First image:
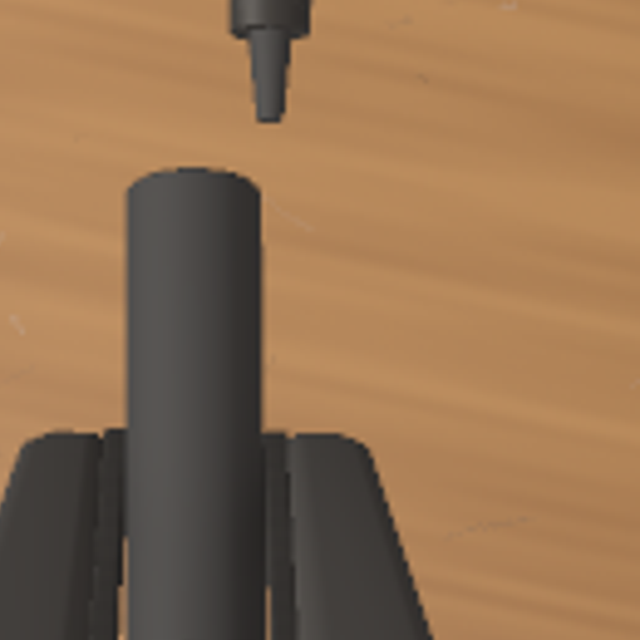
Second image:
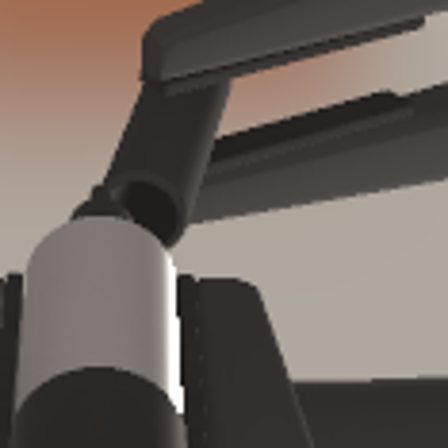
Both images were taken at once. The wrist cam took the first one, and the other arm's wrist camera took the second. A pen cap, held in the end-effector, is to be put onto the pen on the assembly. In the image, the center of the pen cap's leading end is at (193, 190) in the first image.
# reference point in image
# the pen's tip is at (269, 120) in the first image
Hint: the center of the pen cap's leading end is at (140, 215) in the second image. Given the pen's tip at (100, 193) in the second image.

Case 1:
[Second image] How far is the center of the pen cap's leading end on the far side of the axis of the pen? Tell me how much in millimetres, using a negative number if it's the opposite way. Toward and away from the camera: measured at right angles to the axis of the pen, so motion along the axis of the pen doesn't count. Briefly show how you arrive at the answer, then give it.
The second image: leading end at (140, 215), pen at (100, 193)
The first image: leading end at (193, 190), pen at (269, 120)
Let g be the gap along the axis, d the offset away from the second image's camera, and s the offset to the right in the second image
s ≈ 3.9 mm
In the second image it looks -2.2 mm out along the axis: 0.47 g - 0.88 d + 0.02 s = -2.2
In the first image it looks 4.9 mm out along the axis: 0.98 g - 0.01 d - 0.19 s = 4.9
Solving: g = 5.8 mm, d = 5.7 mm
So: 5.7
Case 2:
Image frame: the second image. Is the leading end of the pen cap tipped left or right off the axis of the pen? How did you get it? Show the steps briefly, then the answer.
Leading end at (140, 215)
20 mm back along its center line: (172, 127)
If it were straight, that would be at (138, 125)
The difference has a component of 34.7 px right
At about 9.21 px/mm, that's 34.7 / 9.21 = 3.8 mm
Its tail end leans asin(3.8 / 20) = 11° that way, so its leading end points left
So: left
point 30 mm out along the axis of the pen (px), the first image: (270, 537)
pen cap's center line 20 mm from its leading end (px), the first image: (195, 467)
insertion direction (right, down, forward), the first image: [0.00, -1.00, 0.07]
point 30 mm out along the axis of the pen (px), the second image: (101, 61)
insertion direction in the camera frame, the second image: [-0.01, 0.49, -0.87]
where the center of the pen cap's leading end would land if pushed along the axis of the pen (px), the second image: (141, 244)
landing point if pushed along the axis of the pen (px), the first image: (193, 108)
